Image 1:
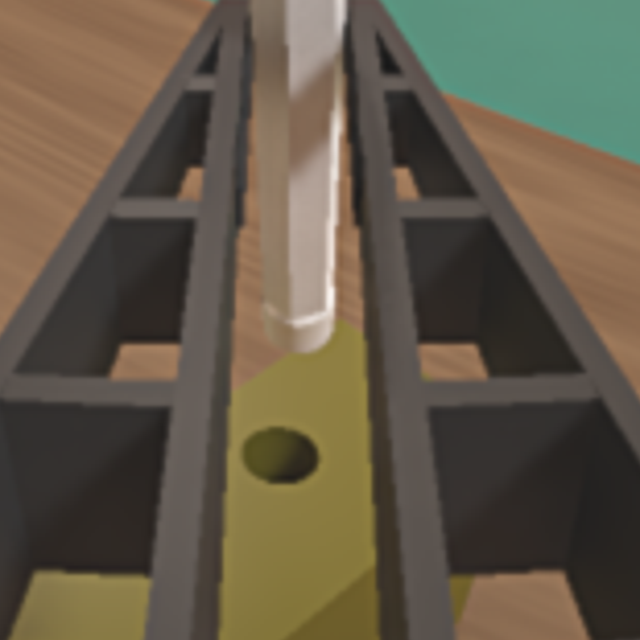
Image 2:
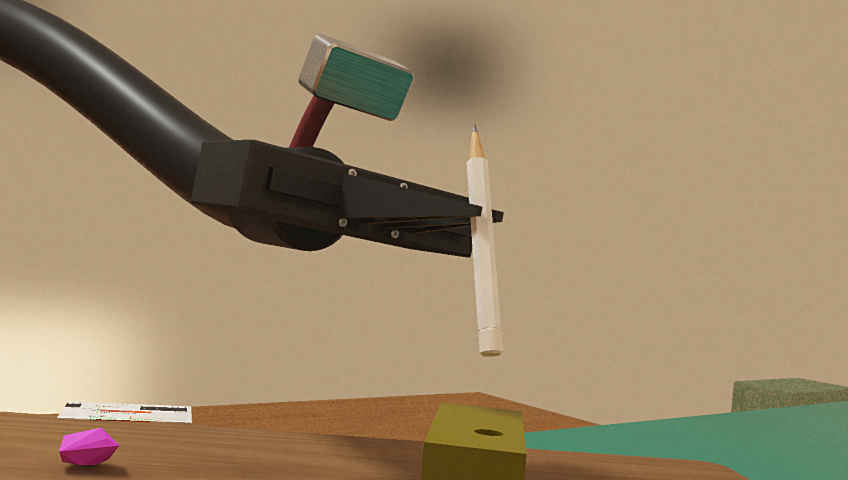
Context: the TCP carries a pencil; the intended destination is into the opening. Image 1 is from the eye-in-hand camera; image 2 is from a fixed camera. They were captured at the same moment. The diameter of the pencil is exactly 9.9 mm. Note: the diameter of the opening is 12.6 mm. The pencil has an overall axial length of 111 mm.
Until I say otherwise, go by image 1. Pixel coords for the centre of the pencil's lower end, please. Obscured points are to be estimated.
(298, 325)
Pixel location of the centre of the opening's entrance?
(280, 455)
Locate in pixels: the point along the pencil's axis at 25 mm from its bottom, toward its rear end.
(298, 239)
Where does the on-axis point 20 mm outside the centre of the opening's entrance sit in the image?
(291, 371)
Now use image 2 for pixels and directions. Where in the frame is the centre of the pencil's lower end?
(491, 354)
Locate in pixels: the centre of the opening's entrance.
(488, 432)
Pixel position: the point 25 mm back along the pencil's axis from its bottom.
(487, 298)
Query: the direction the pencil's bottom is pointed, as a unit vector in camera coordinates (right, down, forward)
[0.05, 0.94, -0.33]
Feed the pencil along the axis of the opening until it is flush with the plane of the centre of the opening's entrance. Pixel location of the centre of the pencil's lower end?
(484, 430)
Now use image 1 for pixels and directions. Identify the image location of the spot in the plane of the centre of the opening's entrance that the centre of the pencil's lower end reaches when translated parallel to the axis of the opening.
(278, 469)
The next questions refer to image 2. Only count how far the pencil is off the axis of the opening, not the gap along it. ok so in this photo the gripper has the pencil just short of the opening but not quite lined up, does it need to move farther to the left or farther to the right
farther to the right
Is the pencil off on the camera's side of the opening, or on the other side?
the other side
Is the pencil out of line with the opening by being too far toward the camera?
No
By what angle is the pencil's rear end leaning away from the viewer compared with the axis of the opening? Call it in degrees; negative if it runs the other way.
18
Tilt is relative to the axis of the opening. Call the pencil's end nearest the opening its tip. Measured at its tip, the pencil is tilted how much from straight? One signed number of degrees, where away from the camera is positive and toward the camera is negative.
-18°
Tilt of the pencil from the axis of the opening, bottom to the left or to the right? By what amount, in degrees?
9° right
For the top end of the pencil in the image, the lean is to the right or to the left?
left
